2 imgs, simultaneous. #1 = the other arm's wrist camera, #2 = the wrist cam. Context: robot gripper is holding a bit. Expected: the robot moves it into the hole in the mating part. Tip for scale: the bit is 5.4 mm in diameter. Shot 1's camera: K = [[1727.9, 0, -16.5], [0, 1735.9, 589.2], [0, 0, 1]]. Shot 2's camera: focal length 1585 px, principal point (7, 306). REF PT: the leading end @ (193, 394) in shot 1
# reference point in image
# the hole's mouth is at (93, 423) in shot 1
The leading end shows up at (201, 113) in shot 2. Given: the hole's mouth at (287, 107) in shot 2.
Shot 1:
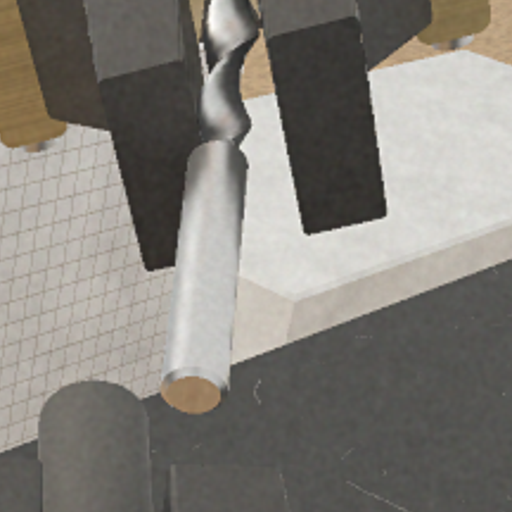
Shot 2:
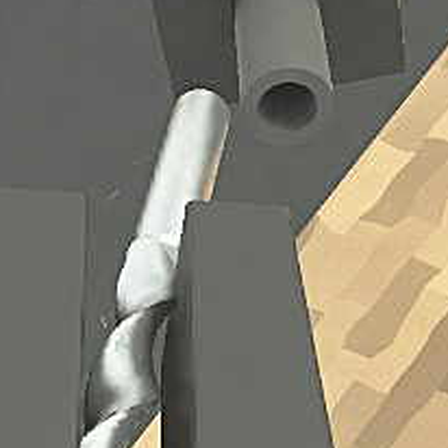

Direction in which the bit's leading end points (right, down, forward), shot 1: [-0.15, 0.80, -0.58]
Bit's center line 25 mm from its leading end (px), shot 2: (164, 244)
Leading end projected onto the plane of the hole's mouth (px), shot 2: (201, 105)
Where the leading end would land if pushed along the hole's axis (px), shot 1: (194, 406)

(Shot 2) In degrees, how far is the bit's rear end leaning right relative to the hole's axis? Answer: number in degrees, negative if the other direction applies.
-7

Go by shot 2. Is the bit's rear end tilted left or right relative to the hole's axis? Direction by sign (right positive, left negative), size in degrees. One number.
-7

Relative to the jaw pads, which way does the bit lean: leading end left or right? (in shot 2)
Right

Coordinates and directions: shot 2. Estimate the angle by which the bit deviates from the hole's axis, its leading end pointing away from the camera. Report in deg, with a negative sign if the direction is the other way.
8

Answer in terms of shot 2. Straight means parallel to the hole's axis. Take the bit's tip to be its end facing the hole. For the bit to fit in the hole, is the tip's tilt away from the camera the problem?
Yes

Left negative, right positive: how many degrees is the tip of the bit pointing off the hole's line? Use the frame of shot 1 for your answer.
-8°

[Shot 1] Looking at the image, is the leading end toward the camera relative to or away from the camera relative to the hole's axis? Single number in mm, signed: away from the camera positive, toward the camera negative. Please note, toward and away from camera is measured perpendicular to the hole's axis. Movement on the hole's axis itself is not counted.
-1.0
